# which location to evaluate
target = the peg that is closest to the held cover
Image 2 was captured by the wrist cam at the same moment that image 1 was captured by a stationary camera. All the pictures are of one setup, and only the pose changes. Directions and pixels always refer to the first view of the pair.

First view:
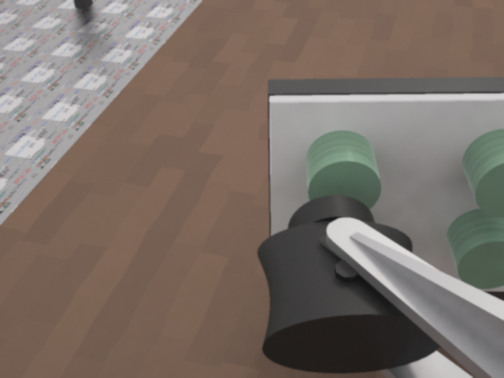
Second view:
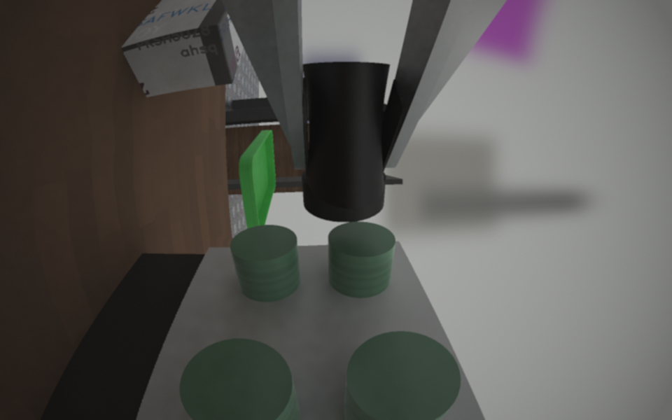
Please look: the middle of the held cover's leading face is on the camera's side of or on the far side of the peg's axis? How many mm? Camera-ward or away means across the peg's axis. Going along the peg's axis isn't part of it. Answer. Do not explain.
far side, 5.4 mm
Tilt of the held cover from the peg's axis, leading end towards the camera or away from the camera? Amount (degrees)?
towards, 1 deg
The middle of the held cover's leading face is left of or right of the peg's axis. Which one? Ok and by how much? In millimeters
left, 6.1 mm
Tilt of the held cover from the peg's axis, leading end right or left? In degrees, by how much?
left, 3 deg

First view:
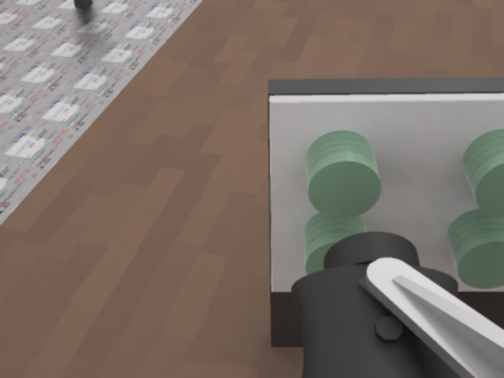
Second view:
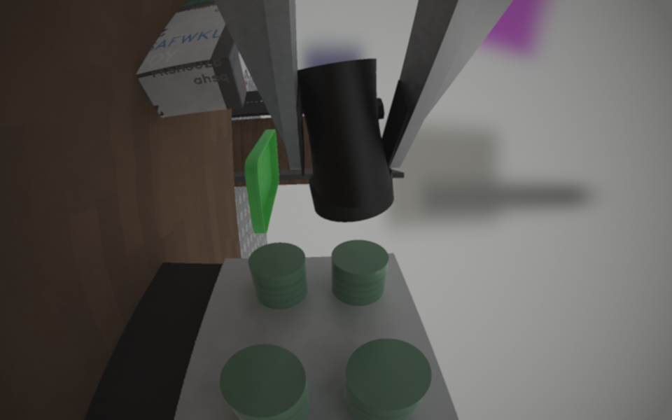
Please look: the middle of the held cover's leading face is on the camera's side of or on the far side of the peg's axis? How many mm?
far side, 5.6 mm
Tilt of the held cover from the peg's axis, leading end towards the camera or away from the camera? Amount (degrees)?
towards, 10 deg
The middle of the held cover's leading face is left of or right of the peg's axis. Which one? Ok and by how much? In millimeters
right, 4.6 mm
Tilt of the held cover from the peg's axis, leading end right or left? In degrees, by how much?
right, 2 deg
